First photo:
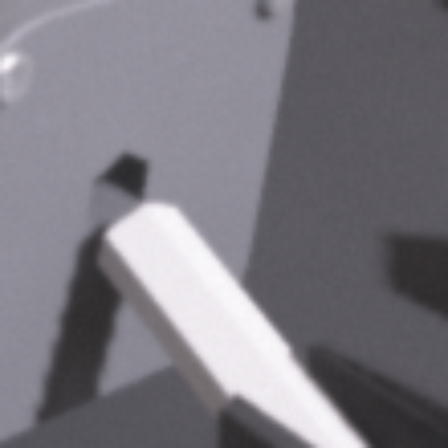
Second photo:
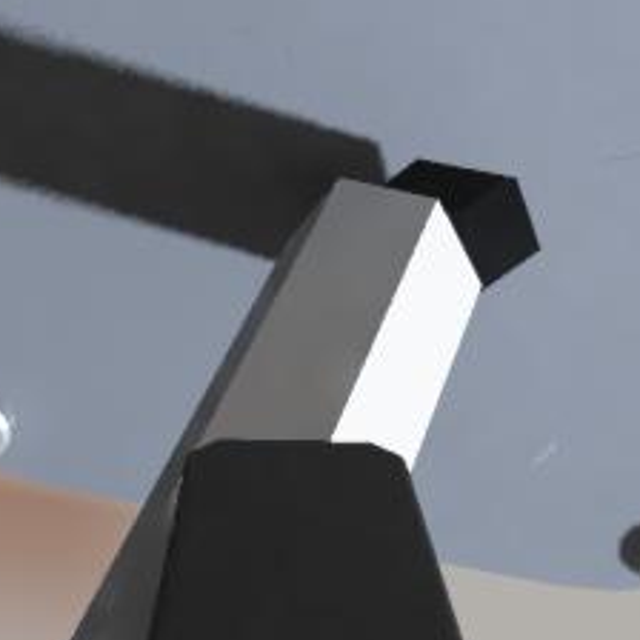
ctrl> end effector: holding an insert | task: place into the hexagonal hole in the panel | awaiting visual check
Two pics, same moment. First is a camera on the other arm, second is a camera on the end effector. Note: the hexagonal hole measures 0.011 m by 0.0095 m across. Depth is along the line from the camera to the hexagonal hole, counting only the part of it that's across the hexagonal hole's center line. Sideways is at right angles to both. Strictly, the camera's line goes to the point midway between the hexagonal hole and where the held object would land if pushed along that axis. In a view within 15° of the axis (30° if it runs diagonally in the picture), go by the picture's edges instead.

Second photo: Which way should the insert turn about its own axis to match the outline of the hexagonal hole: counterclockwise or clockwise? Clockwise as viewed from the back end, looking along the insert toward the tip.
clockwise
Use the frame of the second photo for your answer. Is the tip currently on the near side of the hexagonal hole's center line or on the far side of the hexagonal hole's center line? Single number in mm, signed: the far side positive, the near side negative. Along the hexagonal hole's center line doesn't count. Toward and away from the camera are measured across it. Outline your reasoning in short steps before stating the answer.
The second photo: tip at x=385, y=257, hexagonal hole at x=444, y=230
The first photo: tip at x=133, y=231, hexagonal hole at x=117, y=192
Let g be the gap along the axis, d the offset away from the second photo's camera, and s the offset to the right in the second photo
s ≈ -3.3 mm
In the second photo it looks 1.3 mm out along the axis: 0.69 g + 0.72 d + 0.01 s = 1.3
In the first photo it looks 2.9 mm across the axis (down is positive): -0.79 d - 0.61 s = 2.9
Solving: g = 3.1 mm, d = -1.1 mm
Answer: -1.1
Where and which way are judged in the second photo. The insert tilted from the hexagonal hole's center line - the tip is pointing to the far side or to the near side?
far side
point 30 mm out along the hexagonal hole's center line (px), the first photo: x=332, y=325
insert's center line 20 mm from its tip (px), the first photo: x=241, y=370
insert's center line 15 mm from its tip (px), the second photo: x=307, y=426
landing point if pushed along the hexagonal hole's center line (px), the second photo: x=383, y=217
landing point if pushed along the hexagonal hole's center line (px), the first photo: x=113, y=219
